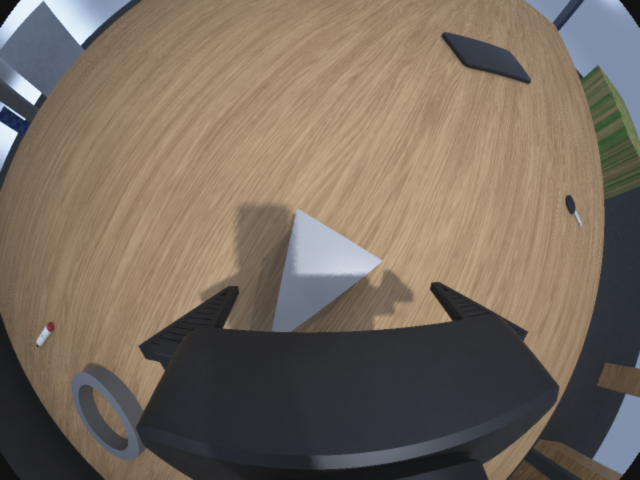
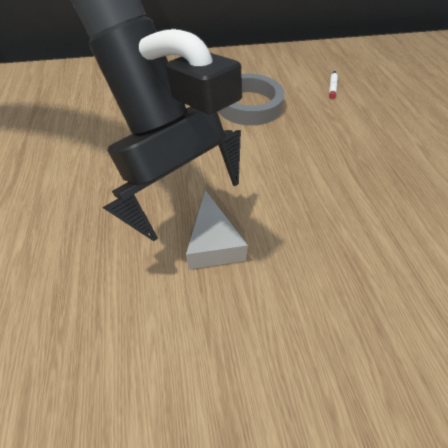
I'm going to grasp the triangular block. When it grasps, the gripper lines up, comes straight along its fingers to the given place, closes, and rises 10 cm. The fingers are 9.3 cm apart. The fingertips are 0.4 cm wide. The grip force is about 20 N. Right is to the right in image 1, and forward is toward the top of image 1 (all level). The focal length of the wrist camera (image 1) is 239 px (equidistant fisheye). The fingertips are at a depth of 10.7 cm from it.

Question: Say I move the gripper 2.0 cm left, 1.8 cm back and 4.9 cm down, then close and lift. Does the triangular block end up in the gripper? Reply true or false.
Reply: true

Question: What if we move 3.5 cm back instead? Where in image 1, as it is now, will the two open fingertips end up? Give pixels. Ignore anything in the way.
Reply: [240, 360] and [428, 353]

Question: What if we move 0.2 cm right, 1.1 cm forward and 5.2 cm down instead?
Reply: [266, 270] and [399, 268]

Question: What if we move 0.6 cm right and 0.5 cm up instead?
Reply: [248, 290] and [446, 285]

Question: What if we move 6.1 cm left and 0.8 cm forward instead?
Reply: [141, 266] and [306, 271]
